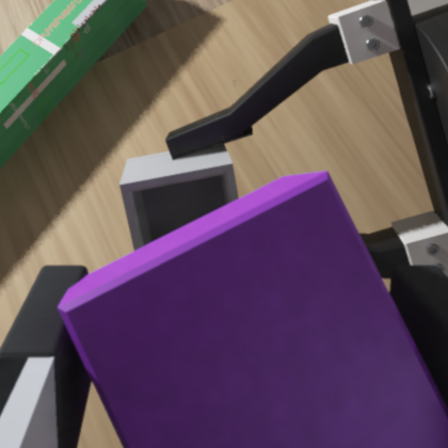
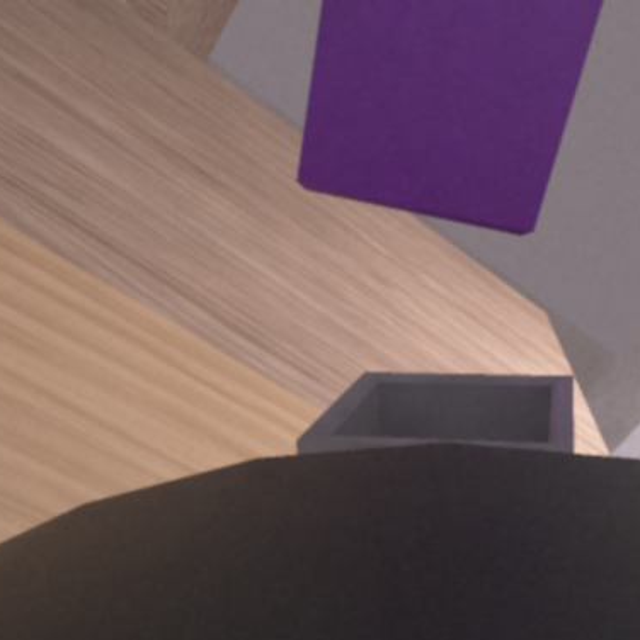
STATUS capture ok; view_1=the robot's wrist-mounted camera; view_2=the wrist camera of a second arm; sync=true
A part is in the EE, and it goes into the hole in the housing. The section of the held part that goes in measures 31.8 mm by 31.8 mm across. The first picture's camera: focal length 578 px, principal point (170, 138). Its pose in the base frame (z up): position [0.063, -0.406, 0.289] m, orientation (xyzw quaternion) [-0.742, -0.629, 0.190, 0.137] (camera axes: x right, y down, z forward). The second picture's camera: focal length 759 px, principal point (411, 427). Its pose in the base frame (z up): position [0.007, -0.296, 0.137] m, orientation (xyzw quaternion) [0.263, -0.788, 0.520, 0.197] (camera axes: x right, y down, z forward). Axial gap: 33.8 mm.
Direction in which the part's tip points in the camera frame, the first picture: [-0.08, 0.10, 0.99]
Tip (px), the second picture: (411, 188)
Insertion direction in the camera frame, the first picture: [0.00, -0.20, 0.98]
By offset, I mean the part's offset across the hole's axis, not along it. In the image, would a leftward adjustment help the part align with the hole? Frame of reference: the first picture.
Yes
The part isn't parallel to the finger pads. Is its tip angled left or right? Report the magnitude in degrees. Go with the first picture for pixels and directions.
Left, 5°
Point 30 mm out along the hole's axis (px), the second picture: (447, 213)
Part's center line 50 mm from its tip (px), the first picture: (223, 323)
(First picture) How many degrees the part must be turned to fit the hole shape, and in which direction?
14° clockwise
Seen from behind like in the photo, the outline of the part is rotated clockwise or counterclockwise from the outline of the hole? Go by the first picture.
counterclockwise
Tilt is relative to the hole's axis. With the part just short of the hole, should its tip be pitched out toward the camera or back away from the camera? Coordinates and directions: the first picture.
Out toward the camera
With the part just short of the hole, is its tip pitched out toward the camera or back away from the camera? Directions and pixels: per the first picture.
Back away from the camera
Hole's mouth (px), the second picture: (450, 404)
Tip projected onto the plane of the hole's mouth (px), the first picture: (190, 241)
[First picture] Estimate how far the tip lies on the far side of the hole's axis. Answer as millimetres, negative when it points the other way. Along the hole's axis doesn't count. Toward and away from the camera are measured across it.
5
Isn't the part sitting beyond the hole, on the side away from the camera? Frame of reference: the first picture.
Yes
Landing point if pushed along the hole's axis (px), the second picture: (418, 403)
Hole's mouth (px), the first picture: (186, 227)
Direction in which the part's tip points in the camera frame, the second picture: [-0.22, 0.85, 0.48]
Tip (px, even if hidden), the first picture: (194, 285)
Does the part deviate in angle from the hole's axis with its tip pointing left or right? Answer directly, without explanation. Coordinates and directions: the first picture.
Left
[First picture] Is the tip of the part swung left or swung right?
It's swung left.
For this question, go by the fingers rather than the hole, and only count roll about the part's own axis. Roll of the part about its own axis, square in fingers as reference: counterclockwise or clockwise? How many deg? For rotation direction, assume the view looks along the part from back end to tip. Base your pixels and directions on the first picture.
Counterclockwise, 26°
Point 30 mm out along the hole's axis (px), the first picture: (189, 263)
